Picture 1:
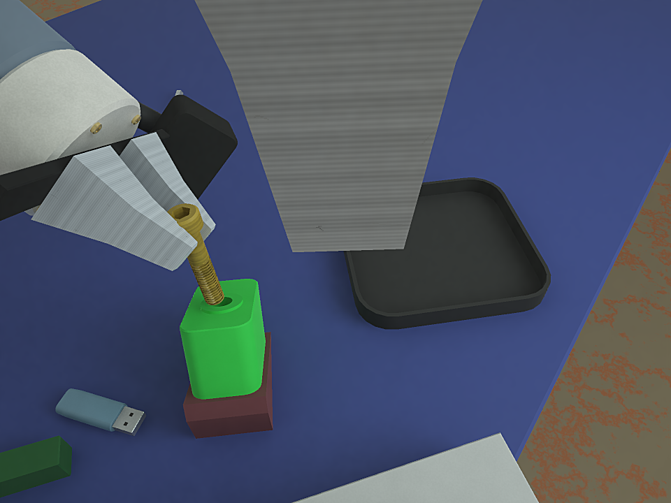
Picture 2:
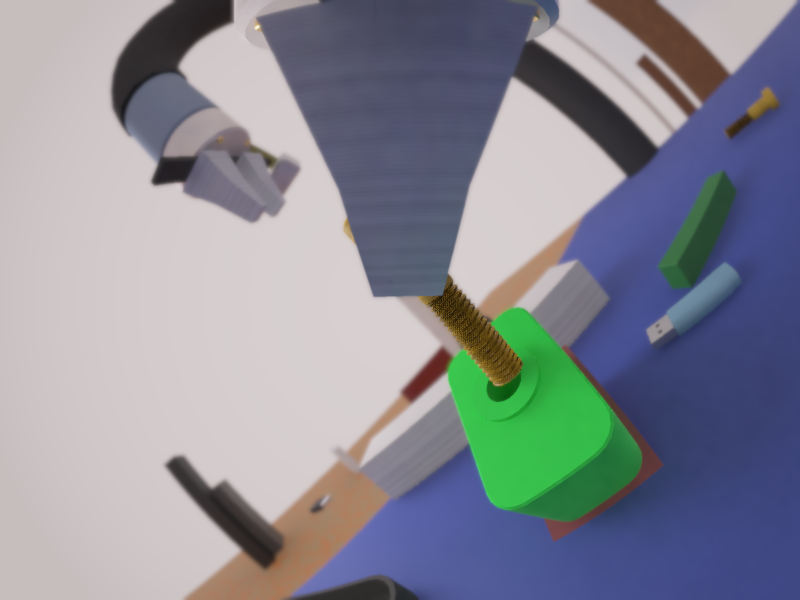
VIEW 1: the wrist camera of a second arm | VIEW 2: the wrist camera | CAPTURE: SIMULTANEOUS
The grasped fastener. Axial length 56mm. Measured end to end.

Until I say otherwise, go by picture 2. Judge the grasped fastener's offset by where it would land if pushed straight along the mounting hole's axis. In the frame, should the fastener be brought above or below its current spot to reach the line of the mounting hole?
Below

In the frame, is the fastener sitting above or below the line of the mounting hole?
Above
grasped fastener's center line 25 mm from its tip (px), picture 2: (448, 302)
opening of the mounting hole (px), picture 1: (221, 301)
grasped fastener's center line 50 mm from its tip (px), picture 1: (185, 224)
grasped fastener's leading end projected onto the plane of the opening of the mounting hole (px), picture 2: (512, 376)
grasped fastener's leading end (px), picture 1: (214, 298)
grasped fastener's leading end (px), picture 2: (508, 373)
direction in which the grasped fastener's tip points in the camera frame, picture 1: [0.10, 0.73, 0.68]
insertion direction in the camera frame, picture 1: [0.07, 0.94, 0.34]
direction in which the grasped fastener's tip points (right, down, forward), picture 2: [0.66, 0.75, 0.02]

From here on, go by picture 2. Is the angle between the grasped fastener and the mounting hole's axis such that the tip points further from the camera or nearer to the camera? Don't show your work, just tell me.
nearer

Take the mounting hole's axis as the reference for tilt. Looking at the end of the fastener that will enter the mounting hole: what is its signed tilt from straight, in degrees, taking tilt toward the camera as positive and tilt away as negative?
20.9°

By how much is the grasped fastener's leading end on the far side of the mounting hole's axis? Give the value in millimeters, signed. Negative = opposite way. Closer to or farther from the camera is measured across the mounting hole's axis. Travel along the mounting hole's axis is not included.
-1.3

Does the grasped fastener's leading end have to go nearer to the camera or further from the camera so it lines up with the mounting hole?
further
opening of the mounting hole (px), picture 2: (503, 382)
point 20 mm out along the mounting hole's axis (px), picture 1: (215, 265)
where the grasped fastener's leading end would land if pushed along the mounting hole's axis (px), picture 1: (215, 301)

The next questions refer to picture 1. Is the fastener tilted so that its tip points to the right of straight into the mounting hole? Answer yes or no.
yes

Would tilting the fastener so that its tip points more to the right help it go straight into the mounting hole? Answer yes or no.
no

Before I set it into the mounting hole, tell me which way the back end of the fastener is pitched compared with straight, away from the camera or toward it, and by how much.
Toward the camera by 21.5°
